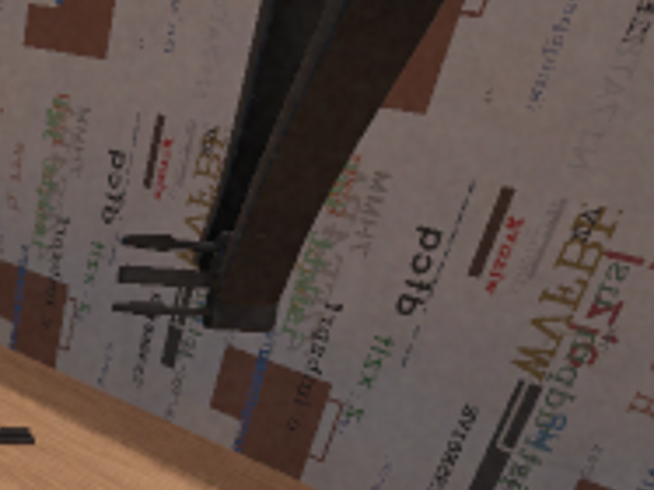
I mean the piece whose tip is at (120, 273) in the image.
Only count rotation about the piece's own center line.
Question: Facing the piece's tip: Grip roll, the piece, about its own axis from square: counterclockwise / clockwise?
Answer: Counterclockwise
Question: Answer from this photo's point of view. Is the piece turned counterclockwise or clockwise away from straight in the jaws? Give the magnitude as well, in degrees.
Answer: Counterclockwise, 29°
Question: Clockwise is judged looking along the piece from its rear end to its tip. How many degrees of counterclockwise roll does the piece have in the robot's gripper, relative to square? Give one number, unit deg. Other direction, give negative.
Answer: -29
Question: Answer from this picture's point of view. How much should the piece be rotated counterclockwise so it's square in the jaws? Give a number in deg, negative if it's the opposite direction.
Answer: -29
